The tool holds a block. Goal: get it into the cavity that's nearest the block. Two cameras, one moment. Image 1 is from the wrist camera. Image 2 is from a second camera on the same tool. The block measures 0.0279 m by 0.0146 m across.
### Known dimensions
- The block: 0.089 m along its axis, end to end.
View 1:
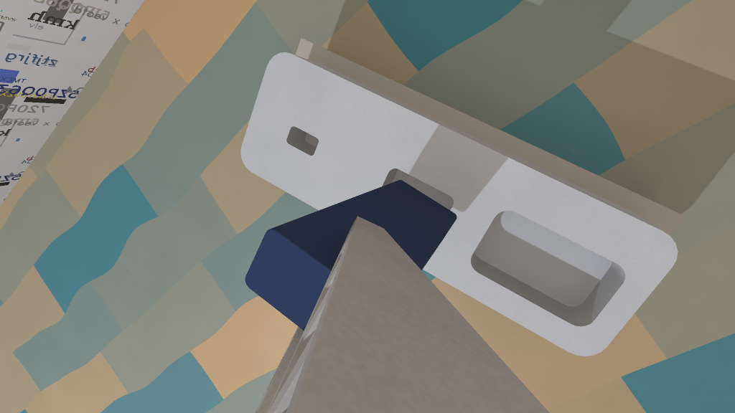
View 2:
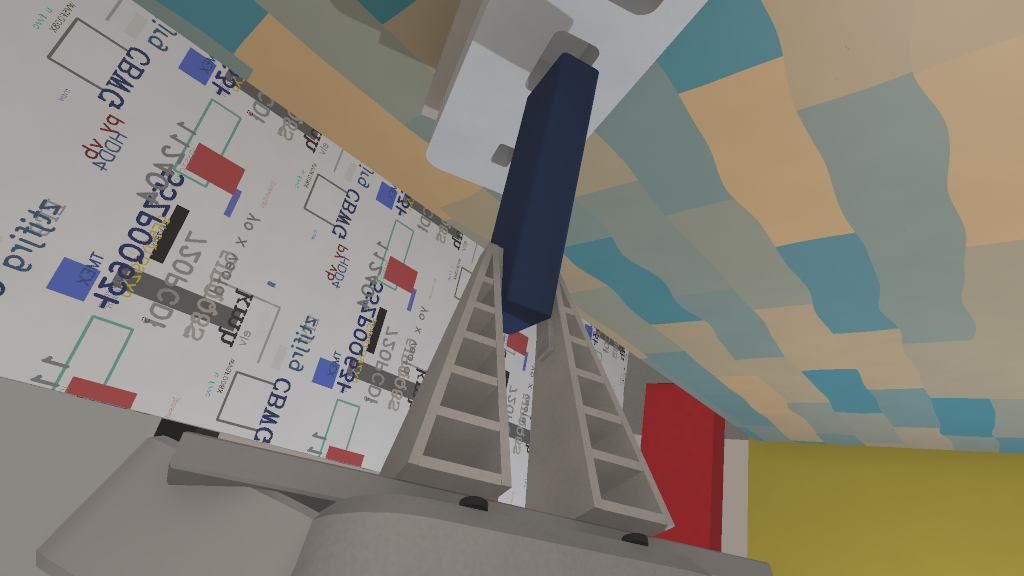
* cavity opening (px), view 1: (414, 200)
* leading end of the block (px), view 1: (418, 211)
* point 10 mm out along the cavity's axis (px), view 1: (409, 204)
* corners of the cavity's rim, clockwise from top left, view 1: (391, 165), (456, 199), (437, 234), (375, 201)
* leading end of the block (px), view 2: (561, 86)
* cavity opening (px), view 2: (560, 69)
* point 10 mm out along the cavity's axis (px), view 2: (556, 90)
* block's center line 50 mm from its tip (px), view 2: (534, 206)
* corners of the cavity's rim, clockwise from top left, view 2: (557, 27), (603, 50), (562, 105), (522, 87)
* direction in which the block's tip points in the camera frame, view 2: [0.21, -0.91, 0.36]
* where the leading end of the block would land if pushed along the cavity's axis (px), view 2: (566, 60)
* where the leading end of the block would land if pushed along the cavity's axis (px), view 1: (424, 205)
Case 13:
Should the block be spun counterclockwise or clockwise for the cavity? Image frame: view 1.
Counterclockwise
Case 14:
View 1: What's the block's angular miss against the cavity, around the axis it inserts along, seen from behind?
4.1 degrees clockwise
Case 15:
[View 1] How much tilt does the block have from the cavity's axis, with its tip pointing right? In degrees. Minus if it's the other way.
2.0
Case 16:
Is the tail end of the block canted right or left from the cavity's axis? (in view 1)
left
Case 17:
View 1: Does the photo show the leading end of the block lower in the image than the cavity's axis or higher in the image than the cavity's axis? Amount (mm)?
lower, 2.1 mm
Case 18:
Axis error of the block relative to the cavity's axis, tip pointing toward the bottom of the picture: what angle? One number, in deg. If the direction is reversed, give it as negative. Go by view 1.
1.3
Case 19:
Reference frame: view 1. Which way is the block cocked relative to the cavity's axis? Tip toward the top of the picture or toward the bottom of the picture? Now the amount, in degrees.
down, 1.3°
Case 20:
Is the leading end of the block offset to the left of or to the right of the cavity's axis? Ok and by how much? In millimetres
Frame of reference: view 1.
right, 4.5 mm
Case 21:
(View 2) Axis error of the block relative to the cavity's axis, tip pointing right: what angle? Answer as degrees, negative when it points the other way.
1.0
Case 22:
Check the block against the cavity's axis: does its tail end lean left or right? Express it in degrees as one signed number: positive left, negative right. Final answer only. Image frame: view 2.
1.0
